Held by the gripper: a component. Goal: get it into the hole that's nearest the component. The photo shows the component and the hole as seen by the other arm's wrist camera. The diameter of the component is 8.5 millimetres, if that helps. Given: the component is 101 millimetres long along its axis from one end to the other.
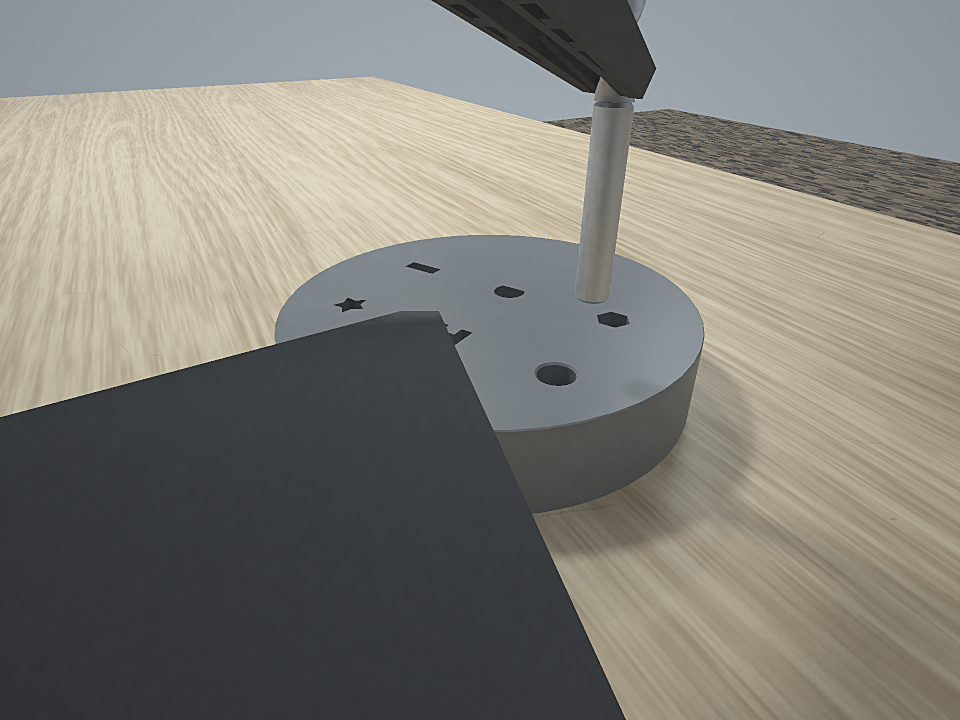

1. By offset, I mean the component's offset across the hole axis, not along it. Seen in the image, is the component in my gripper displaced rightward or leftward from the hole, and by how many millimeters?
Rightward, 7.2 mm

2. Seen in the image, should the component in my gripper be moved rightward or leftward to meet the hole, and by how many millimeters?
Leftward, 7.2 mm

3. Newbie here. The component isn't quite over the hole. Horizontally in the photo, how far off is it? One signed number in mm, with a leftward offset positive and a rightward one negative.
-7.2 mm

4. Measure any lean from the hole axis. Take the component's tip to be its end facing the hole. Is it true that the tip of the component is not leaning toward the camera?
No

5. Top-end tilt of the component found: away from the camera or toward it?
The top end is tilted 1.5° away from the camera.

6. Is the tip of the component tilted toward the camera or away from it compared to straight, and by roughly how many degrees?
Toward the camera, 1.5°

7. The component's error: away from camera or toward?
Away from the camera.

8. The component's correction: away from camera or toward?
Toward the camera.

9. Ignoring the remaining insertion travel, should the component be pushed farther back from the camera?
No.
